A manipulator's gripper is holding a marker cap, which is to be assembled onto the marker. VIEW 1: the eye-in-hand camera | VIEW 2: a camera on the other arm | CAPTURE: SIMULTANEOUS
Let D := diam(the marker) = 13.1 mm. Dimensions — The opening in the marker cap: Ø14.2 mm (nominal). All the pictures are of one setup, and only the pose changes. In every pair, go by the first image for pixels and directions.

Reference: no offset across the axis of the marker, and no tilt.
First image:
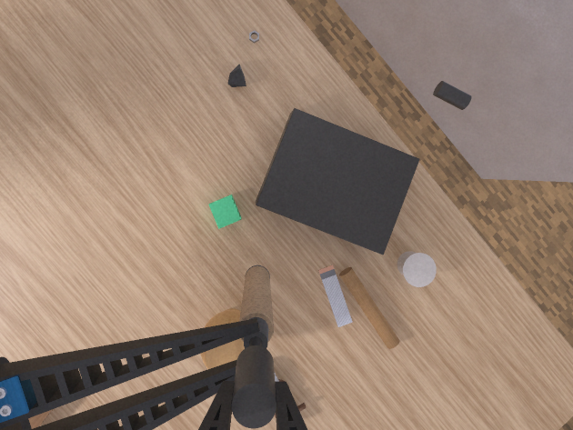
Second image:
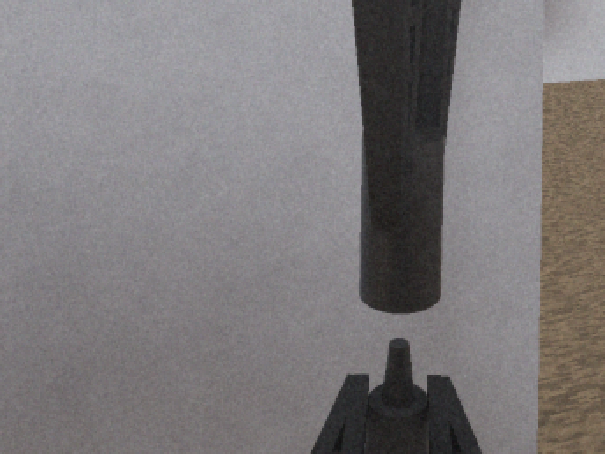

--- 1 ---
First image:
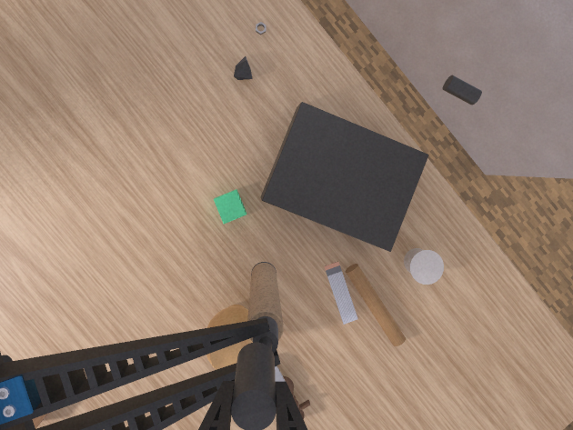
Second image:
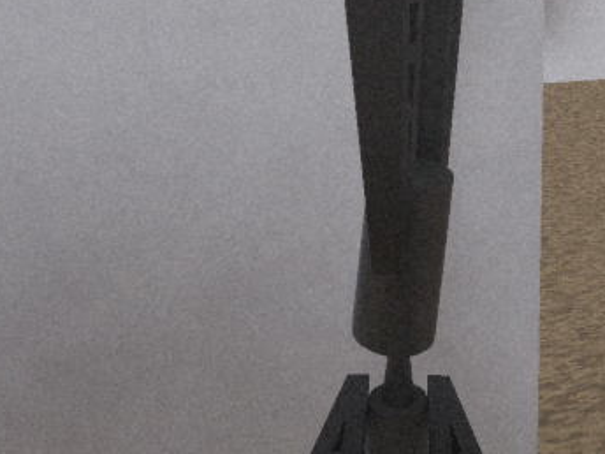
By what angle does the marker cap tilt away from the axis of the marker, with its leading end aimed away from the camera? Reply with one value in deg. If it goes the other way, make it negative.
-6
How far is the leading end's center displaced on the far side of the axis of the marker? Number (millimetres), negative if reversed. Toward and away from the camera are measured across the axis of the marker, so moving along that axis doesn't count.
0.1
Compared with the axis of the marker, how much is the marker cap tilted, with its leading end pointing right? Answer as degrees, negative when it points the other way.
1
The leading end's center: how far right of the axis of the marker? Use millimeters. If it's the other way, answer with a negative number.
-4.4
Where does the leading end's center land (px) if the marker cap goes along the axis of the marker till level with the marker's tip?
x=256, y=354
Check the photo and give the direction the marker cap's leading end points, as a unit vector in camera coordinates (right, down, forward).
[-0.02, -0.11, 0.99]

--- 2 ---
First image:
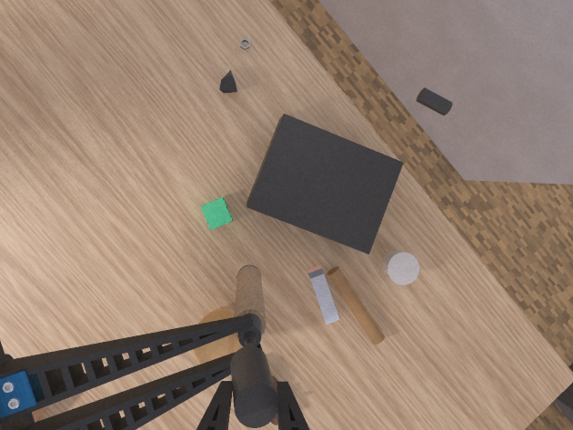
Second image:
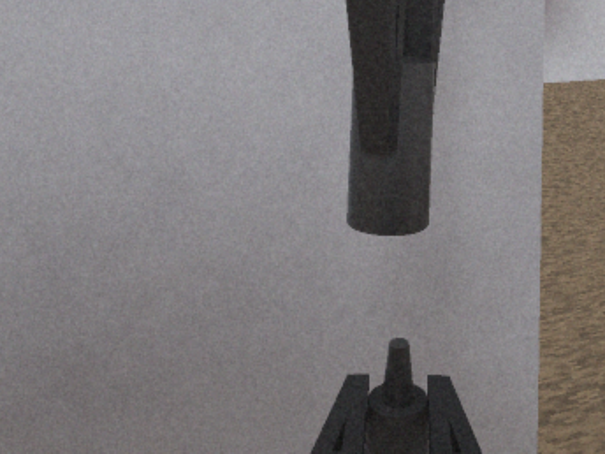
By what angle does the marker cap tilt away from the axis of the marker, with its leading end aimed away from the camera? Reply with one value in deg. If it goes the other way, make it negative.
0
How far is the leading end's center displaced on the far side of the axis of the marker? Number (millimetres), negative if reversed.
-2.7
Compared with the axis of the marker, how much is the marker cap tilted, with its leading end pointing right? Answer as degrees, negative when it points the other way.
-5
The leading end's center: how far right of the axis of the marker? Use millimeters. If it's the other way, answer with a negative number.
-0.5
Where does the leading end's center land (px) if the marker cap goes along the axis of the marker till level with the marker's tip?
x=248, y=341
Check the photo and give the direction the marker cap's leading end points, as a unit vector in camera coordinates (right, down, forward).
[-0.15, 0.01, 0.99]

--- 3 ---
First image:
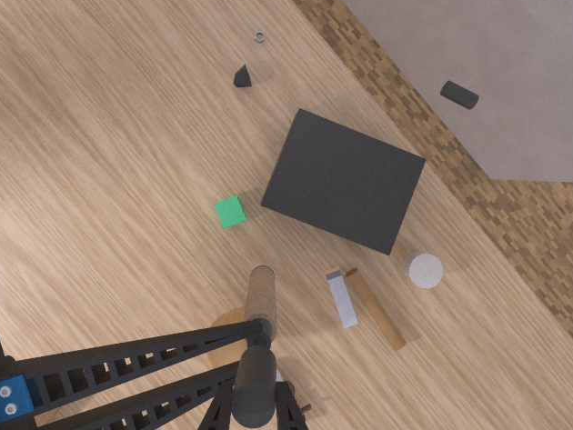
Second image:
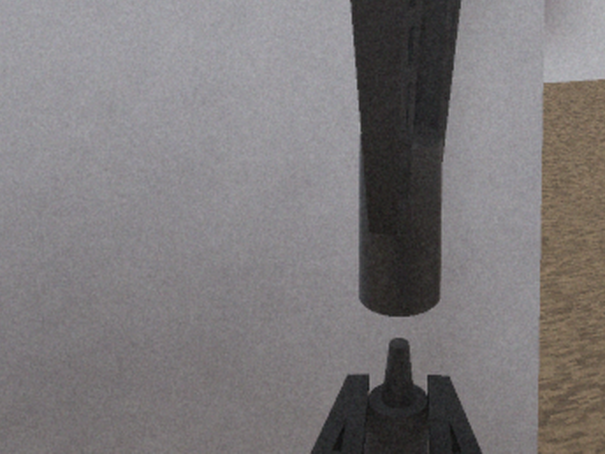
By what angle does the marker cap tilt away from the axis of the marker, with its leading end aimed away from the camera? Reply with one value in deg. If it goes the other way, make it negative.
0
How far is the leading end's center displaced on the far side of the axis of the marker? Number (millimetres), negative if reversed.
-0.1
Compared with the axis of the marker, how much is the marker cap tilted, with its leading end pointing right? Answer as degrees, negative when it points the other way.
2
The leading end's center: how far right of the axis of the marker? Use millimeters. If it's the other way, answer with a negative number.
0.1
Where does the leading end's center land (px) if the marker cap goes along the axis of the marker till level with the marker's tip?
x=258, y=354
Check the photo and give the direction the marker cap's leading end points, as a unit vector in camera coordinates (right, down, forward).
[0.02, 0.00, 1.00]

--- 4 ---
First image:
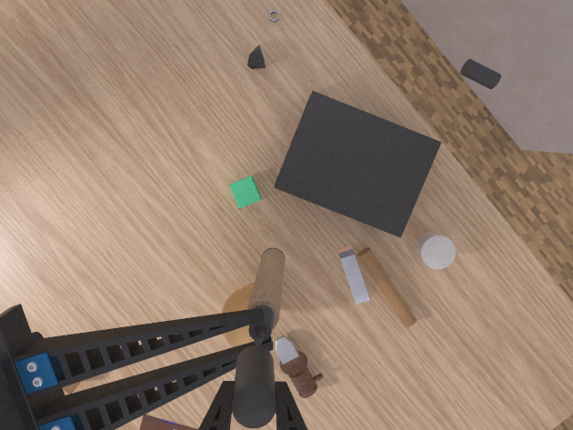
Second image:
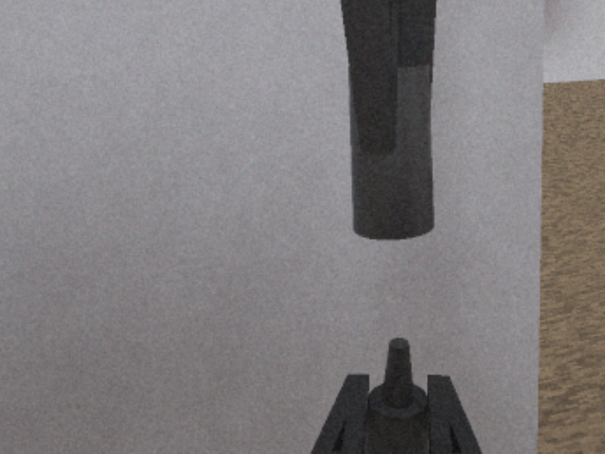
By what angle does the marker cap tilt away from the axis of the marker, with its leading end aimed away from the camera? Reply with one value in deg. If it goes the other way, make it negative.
6
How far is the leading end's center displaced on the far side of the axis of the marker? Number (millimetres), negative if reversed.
-1.9
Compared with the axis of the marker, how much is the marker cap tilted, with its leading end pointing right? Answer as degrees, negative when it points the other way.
-4
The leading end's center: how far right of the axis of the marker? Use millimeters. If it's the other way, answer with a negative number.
0.5
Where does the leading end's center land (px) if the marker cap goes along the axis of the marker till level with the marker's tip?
x=259, y=338
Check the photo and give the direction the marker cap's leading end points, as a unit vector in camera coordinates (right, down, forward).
[-0.04, 0.00, 1.00]
